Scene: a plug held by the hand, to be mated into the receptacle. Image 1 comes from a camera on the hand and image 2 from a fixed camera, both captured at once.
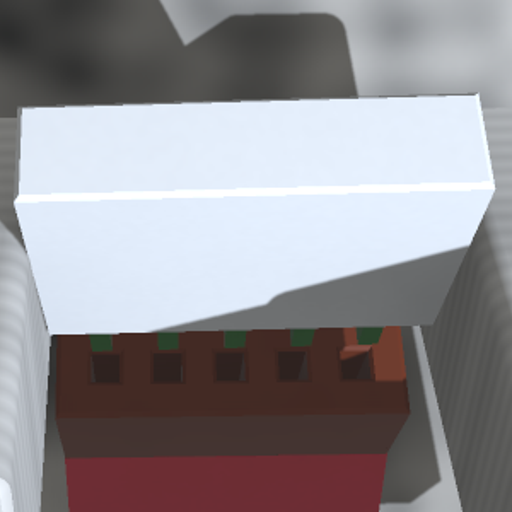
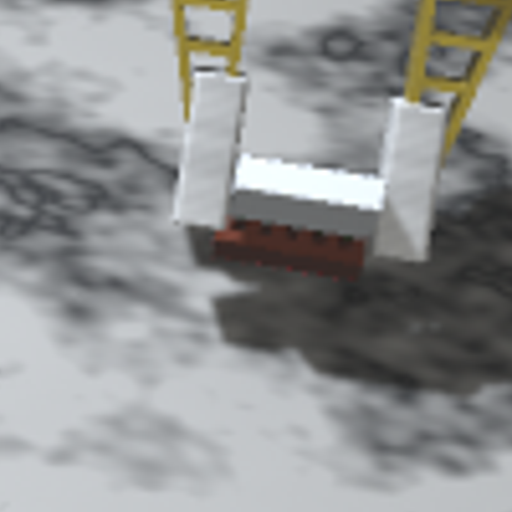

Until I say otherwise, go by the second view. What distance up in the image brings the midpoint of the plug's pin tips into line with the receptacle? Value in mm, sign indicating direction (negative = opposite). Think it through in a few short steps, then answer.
Leading end at (295, 224), receptacle at (292, 232)
Gap along the axis ≈ 6.4 mm
Pushed straight in, it lands at (292, 232)
Its miss has a component of 0.5 px down in the image
Scale that way ≈ 5.12 px/mm
Offset = 0.5 / 5.12 = 0.1 mm
Answer: 0.1
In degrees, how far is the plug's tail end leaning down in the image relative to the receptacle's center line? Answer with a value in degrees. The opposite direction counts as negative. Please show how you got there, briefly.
Leading end at (295, 224)
30 mm back along its center line: (310, 185)
If it were straight, that would be at (307, 183)
The difference has a component of 2.5 px down in the image
At about 5.39 px/mm, that's 2.5 / 5.39 = 0.5 mm
Its tail end leans asin(0.5 / 30) = 1° that way, so its leading end points up in the image
Answer: 1
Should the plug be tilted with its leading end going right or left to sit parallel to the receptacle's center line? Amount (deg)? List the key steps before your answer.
Leading end at (295, 224)
30 mm back along its center line: (310, 185)
If it were straight, that would be at (307, 183)
The difference has a component of 2.6 px right
At about 5.58 px/mm, that's 2.6 / 5.58 = 0.5 mm
Its tail end leans asin(0.5 / 30) = 1° that way, so its leading end points left
Answer: 1° right
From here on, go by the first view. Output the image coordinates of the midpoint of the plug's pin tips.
(234, 338)
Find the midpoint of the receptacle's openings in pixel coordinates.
(230, 365)
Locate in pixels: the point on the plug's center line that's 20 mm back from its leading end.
(243, 231)
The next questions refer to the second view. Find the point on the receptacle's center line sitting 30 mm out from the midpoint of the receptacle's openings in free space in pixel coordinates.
(304, 191)
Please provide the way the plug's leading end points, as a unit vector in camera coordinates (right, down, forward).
[0.03, 0.31, 0.95]
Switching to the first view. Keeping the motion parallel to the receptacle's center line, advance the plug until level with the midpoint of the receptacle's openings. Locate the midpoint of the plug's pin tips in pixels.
(230, 363)
